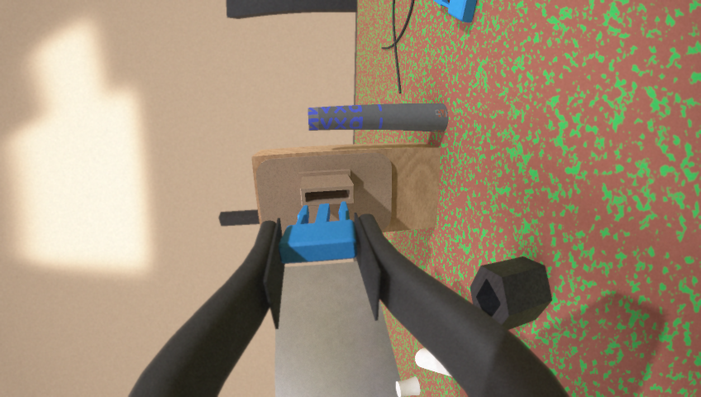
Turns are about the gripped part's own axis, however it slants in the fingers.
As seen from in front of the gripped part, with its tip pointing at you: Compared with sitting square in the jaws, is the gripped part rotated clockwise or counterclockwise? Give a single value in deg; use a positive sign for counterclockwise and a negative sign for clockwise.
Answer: -4

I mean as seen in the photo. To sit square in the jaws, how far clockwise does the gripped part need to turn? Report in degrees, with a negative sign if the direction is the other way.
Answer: 4
